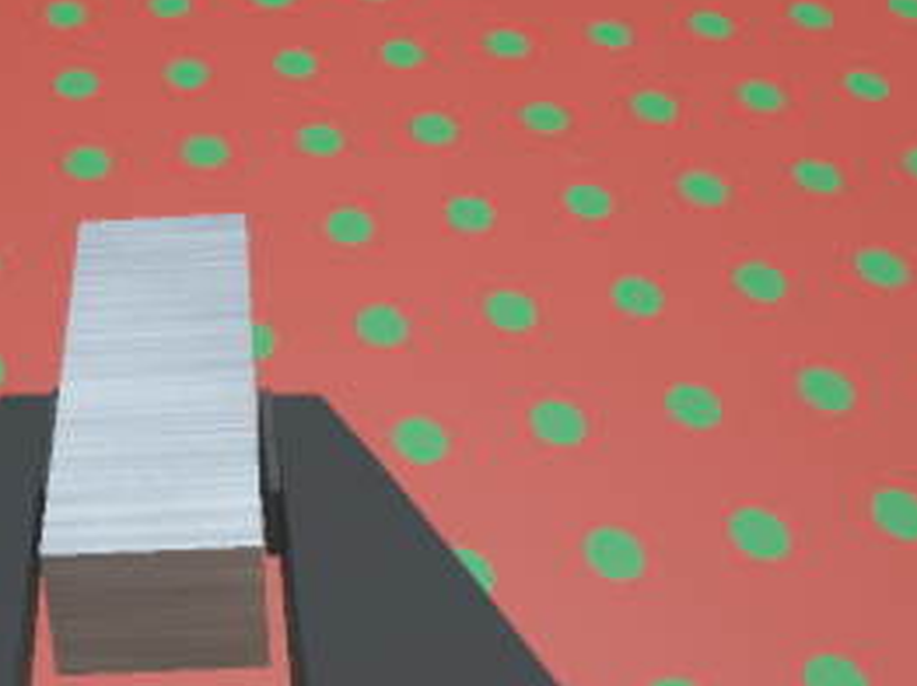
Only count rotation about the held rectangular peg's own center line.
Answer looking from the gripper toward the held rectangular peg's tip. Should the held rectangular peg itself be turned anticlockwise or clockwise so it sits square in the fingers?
Clockwise

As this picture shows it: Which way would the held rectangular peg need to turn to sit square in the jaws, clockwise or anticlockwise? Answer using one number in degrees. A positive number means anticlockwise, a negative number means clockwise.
-5

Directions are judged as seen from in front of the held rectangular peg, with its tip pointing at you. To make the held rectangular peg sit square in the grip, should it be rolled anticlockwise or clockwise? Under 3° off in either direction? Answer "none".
Anticlockwise
